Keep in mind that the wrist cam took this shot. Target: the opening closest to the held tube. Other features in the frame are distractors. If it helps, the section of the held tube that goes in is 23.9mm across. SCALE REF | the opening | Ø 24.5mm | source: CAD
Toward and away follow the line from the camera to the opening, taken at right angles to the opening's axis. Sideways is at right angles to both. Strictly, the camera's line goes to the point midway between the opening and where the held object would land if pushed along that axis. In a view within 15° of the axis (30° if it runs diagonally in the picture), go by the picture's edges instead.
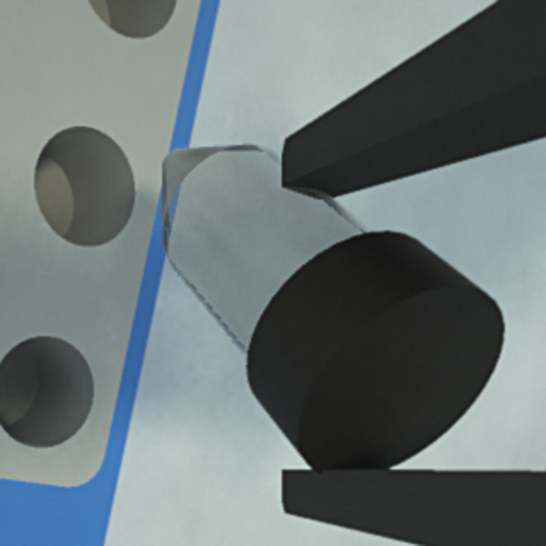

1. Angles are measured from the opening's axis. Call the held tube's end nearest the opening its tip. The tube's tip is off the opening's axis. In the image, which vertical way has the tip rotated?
Up
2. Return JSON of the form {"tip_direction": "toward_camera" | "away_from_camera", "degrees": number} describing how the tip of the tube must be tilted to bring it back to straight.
{"tip_direction": "toward_camera", "degrees": 14.9}
